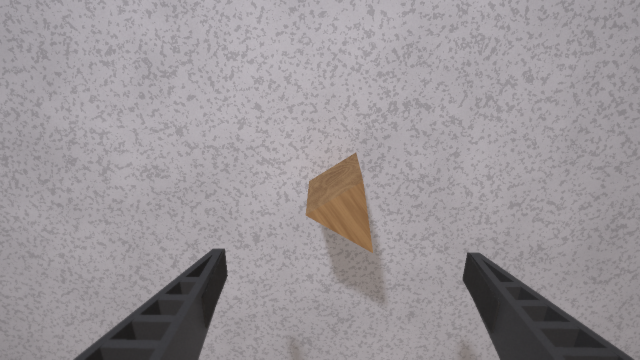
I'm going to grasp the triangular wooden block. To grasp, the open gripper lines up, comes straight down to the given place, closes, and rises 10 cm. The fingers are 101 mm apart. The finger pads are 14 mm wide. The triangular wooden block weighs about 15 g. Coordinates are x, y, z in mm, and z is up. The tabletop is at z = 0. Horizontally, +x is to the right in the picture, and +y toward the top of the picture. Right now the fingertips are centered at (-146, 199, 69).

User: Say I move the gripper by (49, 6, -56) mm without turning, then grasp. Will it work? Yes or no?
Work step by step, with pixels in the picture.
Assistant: Open fingertips: (338, 194) and (520, 197)
Their height above the table: 13 mm
Way in: a finger hits the triangular wooden block at (338, 231).
Answer: No
